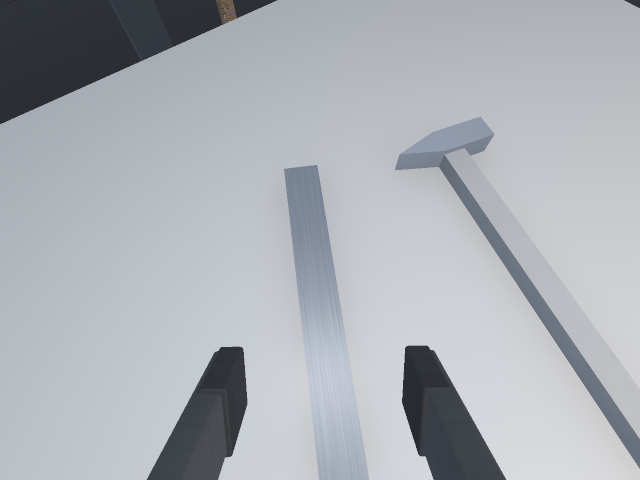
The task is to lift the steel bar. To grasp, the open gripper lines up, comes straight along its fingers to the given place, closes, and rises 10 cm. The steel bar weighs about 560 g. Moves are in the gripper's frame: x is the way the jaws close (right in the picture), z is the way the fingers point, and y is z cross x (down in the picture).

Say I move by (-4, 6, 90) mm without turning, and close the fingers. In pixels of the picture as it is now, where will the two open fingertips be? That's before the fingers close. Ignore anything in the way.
(271, 294) and (365, 294)

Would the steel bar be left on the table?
No.

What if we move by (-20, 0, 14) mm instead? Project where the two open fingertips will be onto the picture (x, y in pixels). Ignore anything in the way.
(206, 355) and (348, 354)

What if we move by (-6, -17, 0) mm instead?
(227, 336) and (389, 335)

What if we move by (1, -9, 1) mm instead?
(247, 354) and (406, 353)

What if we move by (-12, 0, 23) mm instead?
(229, 344) and (364, 343)
